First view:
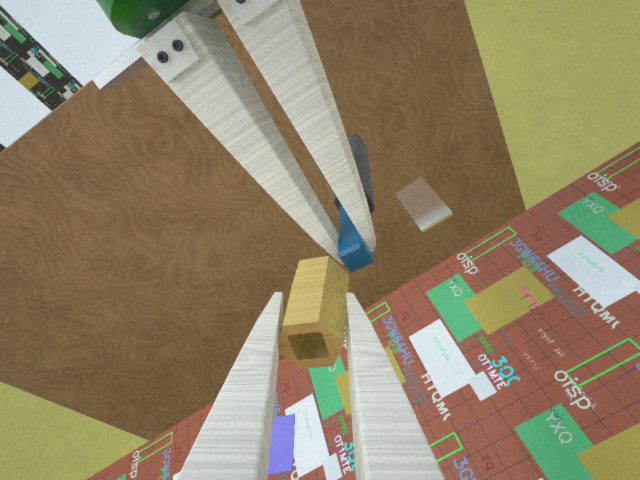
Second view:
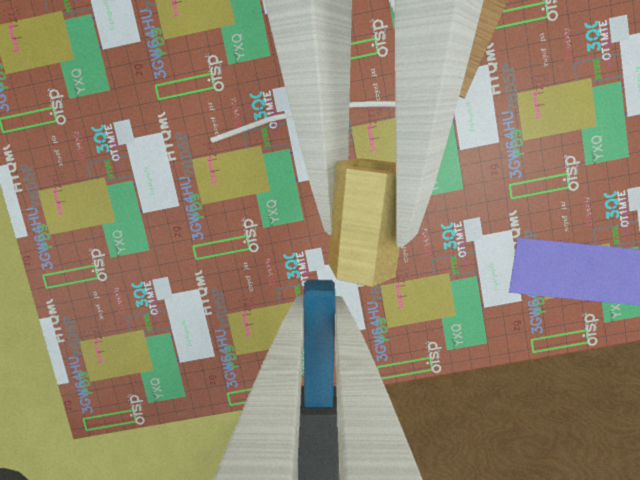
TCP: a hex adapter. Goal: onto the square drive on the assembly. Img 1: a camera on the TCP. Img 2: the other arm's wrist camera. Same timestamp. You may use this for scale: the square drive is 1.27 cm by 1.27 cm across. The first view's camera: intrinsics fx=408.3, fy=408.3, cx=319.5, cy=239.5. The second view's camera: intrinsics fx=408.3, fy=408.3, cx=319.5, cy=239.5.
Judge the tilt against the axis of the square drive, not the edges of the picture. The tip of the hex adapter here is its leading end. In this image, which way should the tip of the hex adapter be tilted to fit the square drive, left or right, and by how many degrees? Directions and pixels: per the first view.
Left, 3 degrees

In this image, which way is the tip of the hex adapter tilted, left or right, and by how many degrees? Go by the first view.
Right, 3 degrees

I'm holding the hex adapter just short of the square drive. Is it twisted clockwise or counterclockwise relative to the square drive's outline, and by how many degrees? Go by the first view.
Clockwise, 17 degrees.

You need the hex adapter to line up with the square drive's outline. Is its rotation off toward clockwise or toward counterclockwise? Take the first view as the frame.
It's off toward clockwise.

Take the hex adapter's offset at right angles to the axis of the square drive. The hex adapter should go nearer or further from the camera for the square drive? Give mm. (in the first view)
Nearer, 5.2 mm.

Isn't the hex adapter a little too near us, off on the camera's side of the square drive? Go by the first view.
No

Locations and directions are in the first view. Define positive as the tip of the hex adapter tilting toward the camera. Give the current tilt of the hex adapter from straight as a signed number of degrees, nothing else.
2

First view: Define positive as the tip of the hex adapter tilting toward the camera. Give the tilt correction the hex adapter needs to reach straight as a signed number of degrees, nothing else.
-2

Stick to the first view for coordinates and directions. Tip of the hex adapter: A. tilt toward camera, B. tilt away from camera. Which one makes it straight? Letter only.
B

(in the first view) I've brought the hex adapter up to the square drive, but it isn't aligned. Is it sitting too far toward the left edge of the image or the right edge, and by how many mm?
The left edge, 15.5 mm
